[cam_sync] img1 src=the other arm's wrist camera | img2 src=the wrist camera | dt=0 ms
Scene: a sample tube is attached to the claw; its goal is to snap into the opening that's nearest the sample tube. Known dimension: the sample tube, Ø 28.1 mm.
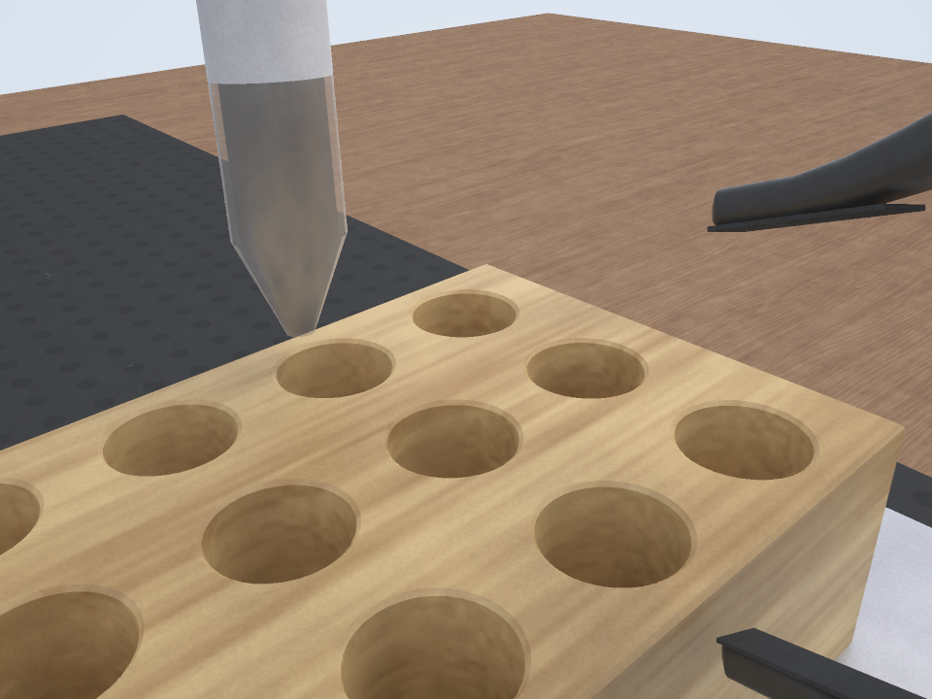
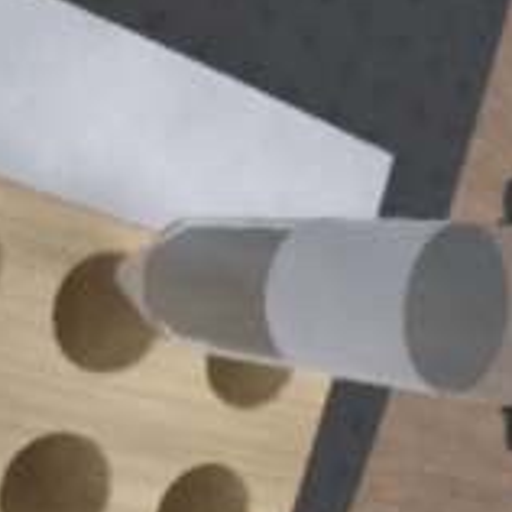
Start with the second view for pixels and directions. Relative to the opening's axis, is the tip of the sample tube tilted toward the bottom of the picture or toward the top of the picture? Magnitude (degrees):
5 degrees down

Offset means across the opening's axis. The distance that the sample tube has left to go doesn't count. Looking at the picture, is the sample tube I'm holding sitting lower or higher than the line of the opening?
higher

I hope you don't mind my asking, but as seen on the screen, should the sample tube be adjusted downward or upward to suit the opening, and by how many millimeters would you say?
Downward, 10 mm

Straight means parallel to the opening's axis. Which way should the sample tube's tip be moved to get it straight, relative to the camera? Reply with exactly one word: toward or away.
away

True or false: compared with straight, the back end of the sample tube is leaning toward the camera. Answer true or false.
false
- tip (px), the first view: [300, 332]
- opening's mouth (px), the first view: [334, 366]
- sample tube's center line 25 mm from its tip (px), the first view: [289, 235]
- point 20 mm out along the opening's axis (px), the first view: [327, 294]
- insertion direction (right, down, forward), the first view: [0.02, 0.88, 0.47]
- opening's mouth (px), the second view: [110, 313]
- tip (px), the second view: [127, 275]
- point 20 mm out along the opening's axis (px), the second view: [154, 328]
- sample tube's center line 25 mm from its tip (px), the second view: [196, 282]
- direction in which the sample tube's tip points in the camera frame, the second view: [-0.63, -0.02, 0.77]
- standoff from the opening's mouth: 7 mm
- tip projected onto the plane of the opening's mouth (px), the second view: [112, 270]
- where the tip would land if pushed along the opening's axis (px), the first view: [303, 357]

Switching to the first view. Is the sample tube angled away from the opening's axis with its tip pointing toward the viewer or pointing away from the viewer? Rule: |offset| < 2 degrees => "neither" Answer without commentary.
toward
